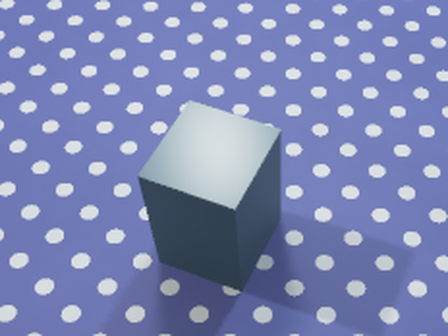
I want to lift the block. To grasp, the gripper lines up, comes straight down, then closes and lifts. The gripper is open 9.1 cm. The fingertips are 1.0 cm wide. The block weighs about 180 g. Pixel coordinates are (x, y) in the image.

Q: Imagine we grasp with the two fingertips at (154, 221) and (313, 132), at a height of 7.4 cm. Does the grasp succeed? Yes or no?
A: No
